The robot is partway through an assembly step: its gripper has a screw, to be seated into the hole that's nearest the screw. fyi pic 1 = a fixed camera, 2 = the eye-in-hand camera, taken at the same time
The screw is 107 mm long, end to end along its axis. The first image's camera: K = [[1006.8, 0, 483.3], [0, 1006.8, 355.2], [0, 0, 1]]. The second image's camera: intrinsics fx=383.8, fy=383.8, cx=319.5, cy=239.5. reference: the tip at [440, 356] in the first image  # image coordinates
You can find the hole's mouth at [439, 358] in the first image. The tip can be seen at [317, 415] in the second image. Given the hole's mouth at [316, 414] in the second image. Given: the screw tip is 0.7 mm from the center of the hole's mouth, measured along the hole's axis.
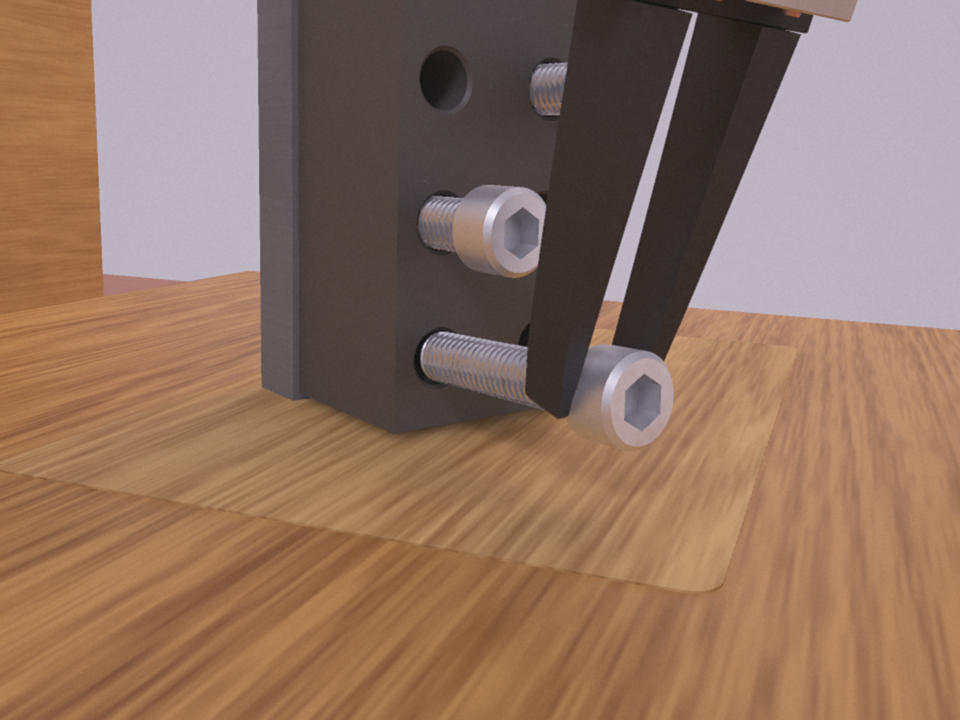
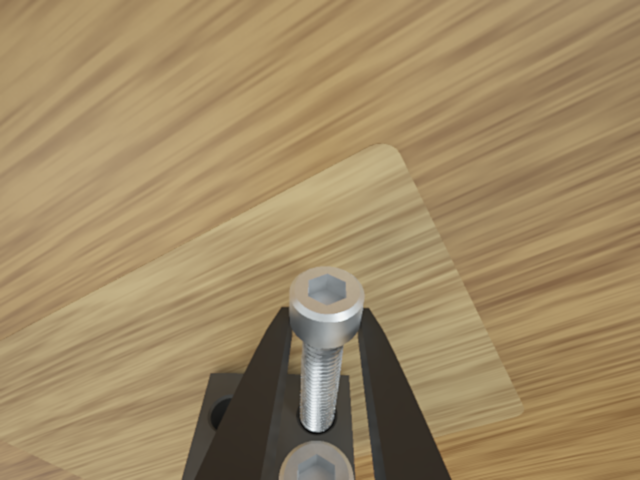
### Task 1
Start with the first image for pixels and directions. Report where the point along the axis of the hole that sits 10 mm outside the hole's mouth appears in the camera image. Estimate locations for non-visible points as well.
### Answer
[455, 362]
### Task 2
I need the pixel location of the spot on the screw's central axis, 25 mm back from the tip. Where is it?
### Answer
[479, 365]
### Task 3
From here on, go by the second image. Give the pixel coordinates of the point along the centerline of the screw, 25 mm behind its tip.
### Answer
[318, 393]
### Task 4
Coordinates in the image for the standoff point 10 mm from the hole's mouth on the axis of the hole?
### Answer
[317, 405]
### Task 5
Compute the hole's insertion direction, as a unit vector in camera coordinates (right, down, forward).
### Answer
[-0.02, 0.81, 0.59]
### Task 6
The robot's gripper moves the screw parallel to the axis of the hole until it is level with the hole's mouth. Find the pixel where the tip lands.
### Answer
[317, 416]
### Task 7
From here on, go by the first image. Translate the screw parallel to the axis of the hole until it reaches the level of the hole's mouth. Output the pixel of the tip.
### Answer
[439, 356]
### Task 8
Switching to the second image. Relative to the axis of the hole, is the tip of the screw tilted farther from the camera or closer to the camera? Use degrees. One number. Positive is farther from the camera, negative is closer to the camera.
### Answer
3
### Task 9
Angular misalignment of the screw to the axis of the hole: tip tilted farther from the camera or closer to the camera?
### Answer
Farther
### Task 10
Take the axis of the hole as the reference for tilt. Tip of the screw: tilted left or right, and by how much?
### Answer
Left by 2°
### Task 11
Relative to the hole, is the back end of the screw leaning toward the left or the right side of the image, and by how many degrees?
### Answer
Toward the right side, 2 degrees
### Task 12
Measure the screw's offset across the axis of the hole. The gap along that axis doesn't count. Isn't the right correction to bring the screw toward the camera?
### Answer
No
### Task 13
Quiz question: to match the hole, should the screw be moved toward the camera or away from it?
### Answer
Away from it
